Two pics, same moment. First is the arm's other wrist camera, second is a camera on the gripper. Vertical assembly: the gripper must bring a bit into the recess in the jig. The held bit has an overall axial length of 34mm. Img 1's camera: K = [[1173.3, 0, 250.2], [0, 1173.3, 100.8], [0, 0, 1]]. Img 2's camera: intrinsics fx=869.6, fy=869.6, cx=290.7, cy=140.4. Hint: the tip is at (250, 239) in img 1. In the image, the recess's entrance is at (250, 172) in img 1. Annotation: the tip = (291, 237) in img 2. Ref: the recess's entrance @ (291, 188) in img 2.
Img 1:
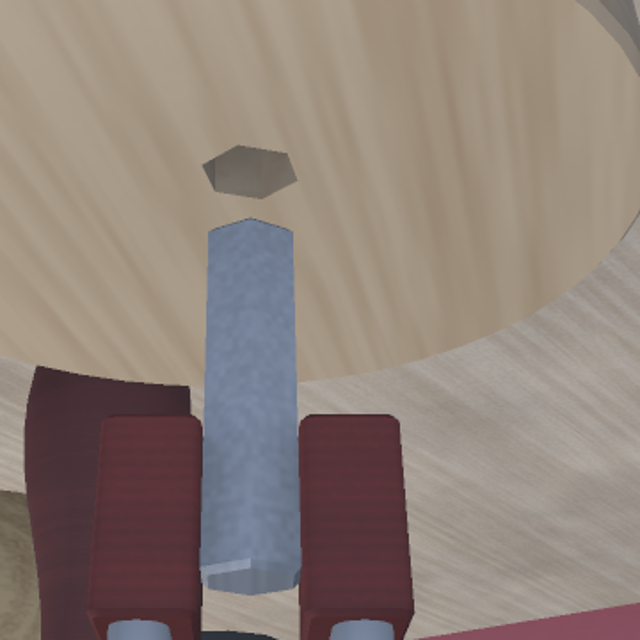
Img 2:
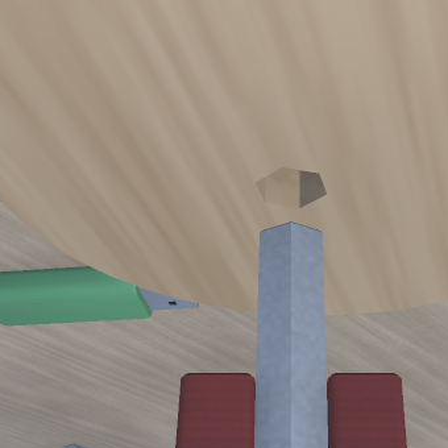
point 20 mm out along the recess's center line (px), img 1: (250, 344)
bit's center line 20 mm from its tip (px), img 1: (250, 425)
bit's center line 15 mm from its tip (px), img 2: (291, 339)
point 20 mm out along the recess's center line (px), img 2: (291, 315)
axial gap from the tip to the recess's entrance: 8.2 mm
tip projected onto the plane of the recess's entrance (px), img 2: (291, 188)
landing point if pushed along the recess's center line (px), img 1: (250, 172)
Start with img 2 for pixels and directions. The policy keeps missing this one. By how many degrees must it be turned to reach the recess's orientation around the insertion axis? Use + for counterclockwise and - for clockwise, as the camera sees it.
13.7°
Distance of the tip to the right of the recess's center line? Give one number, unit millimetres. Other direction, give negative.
0.0
